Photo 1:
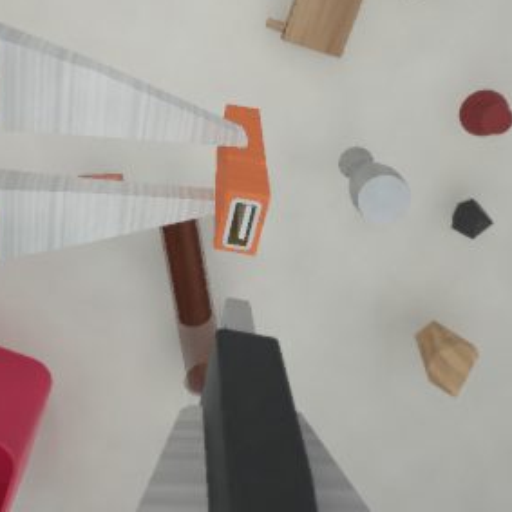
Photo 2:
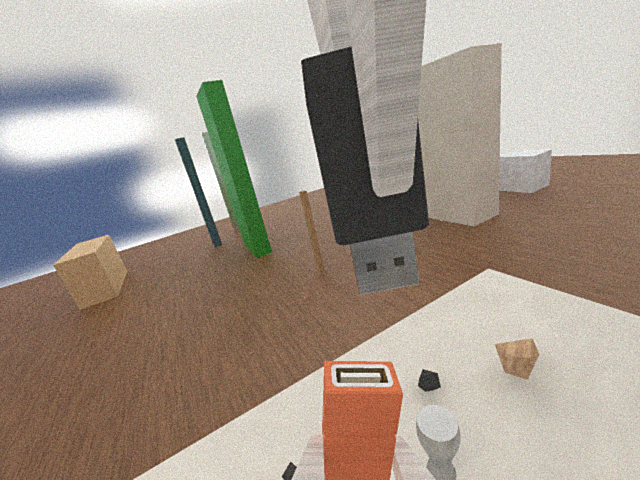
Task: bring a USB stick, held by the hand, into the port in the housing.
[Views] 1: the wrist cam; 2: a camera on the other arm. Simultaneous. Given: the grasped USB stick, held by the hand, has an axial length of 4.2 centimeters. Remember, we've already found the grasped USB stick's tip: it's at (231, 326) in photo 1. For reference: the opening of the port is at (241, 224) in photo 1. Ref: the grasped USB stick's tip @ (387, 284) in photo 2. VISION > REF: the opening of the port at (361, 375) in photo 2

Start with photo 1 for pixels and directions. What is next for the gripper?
Swing the USB stick's tail end 4.3° left and 13.2° away from the camera, pivoting on its tip. Move the USB stick 2.6 mm right and 2.7 mm towards the camera. Then push it straight in.
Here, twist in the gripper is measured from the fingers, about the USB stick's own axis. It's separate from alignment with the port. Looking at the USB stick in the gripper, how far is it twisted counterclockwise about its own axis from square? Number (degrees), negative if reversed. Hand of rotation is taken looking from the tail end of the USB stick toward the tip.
-8.3
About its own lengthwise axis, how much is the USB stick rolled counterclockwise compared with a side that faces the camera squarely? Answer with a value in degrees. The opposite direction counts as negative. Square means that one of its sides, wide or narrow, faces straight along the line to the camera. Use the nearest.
-18.0
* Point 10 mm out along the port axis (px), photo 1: (242, 255)
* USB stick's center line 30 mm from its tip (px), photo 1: (250, 477)
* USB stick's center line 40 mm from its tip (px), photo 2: (351, 68)
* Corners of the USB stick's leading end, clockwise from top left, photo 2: (357, 285), (413, 274), (420, 284), (359, 295)
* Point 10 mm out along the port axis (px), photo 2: (364, 340)
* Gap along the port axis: 25.6 mm
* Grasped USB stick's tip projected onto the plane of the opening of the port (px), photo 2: (376, 381)
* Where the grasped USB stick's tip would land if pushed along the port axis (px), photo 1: (230, 234)
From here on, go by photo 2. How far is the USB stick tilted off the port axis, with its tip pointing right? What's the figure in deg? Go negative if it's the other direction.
13.7
